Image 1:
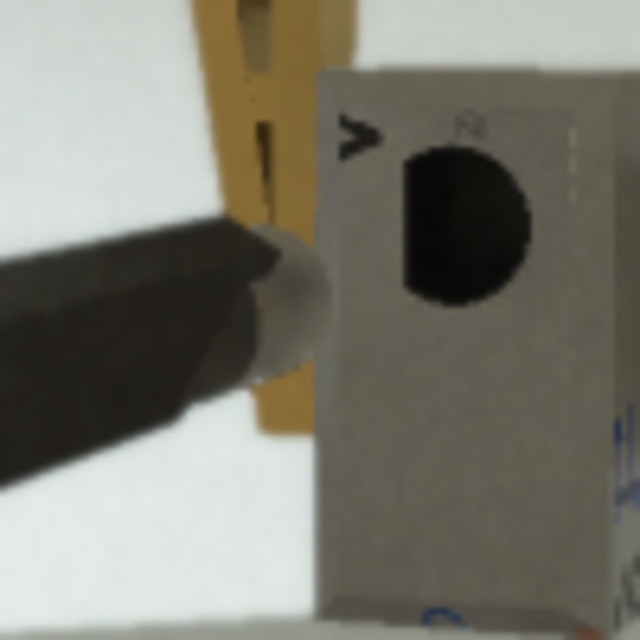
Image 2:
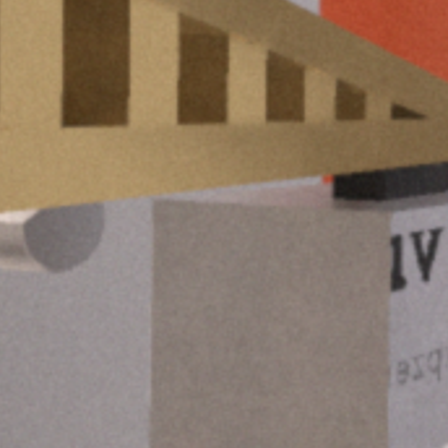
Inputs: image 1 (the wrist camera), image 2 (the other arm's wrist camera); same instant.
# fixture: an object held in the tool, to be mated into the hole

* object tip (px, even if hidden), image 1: [262, 300]
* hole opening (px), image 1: [452, 226]
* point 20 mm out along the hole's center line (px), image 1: [352, 251]
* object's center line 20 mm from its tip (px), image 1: [127, 340]
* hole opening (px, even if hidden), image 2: [222, 312]
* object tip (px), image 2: [65, 221]
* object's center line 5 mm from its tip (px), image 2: [18, 218]
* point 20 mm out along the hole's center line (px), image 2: [16, 294]
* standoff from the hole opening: 18.2 mm
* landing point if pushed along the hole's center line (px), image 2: [250, 234]
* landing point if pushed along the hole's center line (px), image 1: [361, 272]

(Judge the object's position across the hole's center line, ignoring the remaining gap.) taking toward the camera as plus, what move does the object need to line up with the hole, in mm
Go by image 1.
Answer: +6.2 mm

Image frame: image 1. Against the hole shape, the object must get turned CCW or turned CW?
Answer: CCW

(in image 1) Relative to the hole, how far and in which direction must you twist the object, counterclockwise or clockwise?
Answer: Twist it 31° counterclockwise.

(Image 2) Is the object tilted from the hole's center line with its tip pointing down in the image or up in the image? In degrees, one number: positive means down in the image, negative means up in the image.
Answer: 0
